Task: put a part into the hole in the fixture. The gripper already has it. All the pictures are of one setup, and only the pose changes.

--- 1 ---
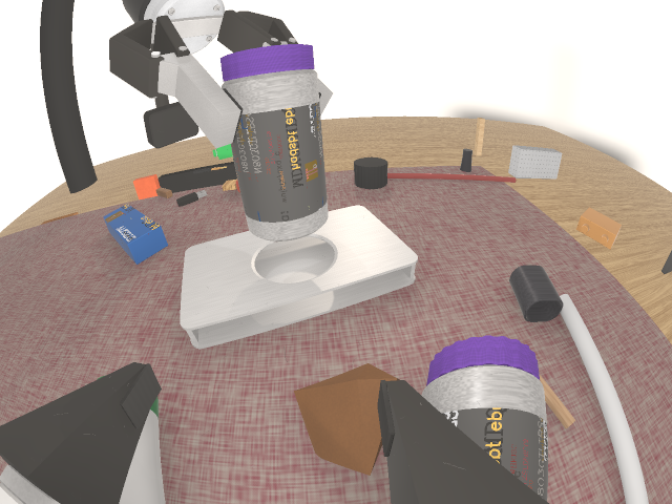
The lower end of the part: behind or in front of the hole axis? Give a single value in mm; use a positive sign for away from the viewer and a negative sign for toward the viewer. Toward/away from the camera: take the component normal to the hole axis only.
0.0
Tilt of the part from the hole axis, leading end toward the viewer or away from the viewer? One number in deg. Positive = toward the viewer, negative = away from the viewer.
0
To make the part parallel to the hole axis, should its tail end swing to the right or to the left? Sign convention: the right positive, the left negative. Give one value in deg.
0

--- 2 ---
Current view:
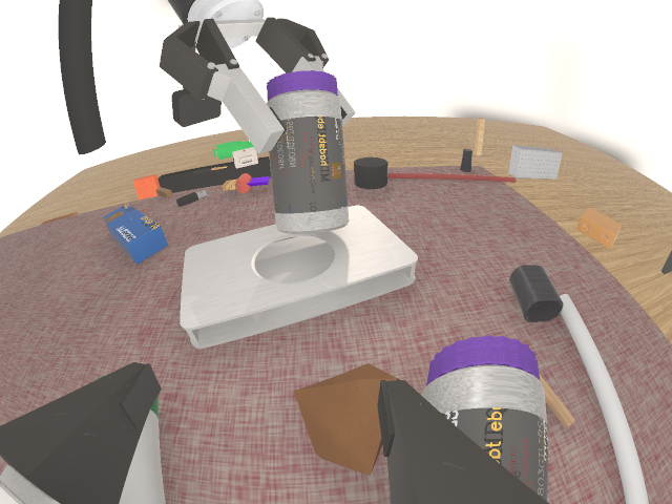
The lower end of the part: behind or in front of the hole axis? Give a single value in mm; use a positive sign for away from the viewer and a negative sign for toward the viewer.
+13.6
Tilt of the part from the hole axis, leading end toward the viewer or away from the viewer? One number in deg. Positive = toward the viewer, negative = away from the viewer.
+20
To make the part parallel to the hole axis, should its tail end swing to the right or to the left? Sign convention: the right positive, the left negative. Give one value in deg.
-2

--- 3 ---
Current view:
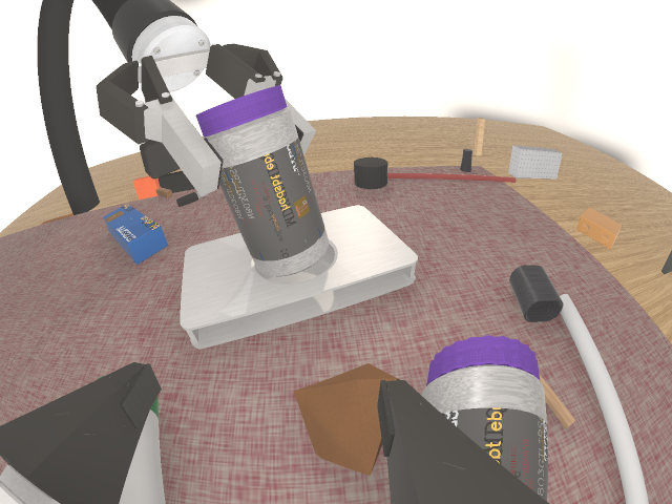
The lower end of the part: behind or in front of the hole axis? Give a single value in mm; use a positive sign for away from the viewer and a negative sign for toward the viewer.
-3.4
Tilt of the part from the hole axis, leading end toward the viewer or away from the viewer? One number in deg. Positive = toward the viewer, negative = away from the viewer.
+3
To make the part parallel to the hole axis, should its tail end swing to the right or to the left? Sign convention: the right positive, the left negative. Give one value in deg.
+10

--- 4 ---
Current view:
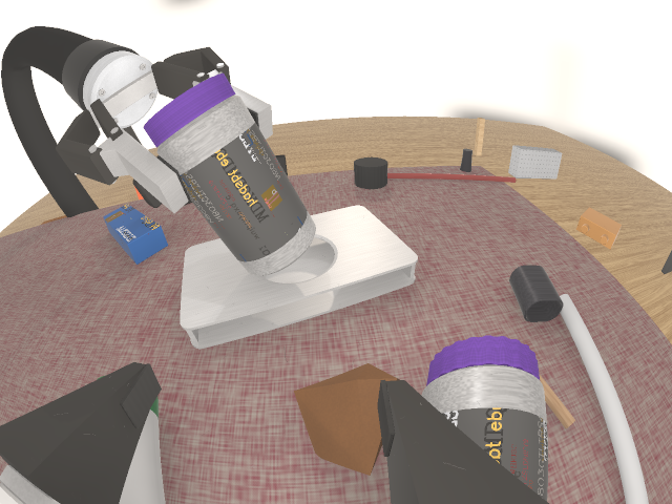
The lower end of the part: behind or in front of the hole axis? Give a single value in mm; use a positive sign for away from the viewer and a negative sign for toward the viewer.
-11.0
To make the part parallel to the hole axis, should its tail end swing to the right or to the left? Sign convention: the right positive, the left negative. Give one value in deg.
+21

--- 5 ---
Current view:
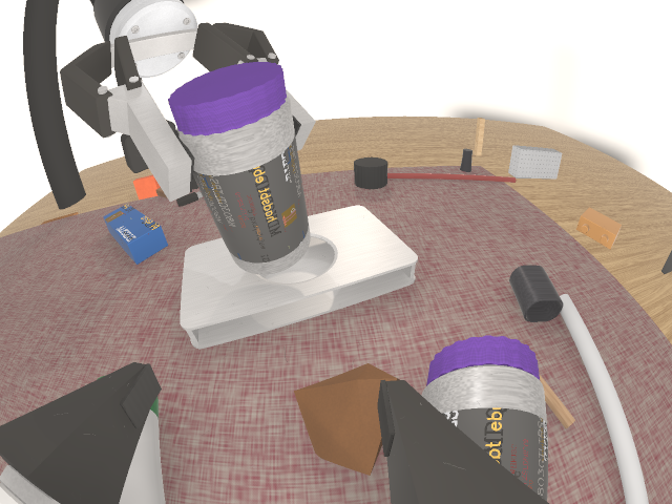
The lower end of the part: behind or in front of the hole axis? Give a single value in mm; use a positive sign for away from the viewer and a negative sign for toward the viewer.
-7.1
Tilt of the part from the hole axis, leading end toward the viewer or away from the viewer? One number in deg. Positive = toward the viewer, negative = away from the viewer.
-17
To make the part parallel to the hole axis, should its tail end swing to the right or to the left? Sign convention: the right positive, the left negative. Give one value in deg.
+4

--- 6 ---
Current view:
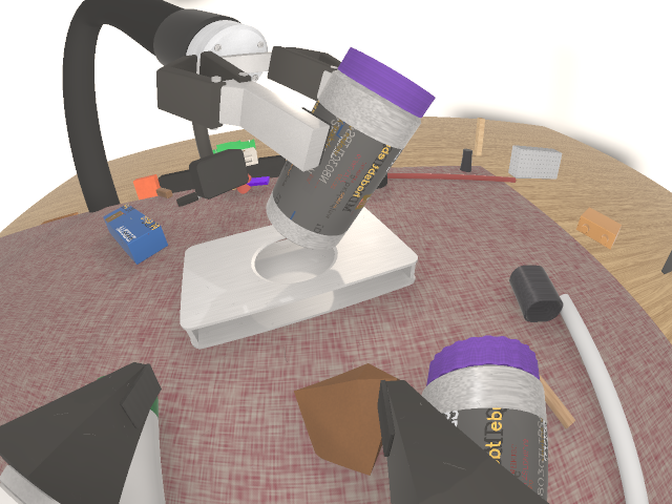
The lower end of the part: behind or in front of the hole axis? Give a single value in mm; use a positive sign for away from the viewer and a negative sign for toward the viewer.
-3.8
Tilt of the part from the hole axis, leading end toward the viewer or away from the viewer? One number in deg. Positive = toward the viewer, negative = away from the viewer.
-12
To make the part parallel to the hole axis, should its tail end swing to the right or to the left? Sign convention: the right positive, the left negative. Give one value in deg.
-30

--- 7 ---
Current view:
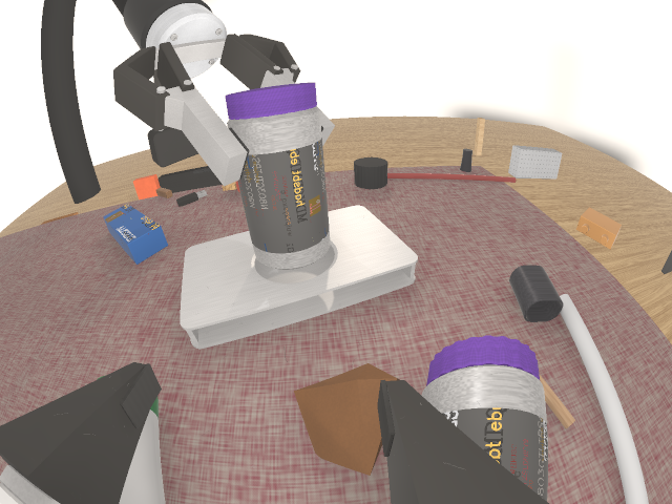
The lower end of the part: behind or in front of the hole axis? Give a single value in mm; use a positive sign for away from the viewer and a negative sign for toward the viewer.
+0.2
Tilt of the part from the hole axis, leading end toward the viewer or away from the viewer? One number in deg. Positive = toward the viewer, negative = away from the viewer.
0
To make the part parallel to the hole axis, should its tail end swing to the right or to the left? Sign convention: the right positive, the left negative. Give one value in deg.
0

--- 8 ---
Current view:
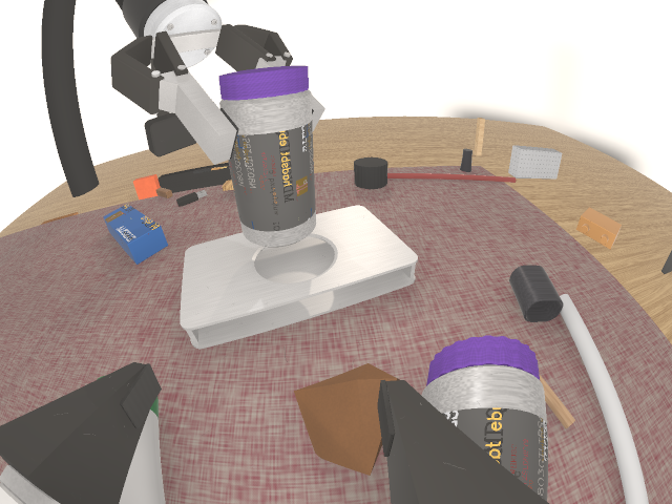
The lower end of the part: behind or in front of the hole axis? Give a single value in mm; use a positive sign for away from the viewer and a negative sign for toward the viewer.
+12.0
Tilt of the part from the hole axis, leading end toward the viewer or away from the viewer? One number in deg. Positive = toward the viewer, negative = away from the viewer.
-5
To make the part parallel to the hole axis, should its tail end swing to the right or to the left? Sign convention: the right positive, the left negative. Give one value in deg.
-2
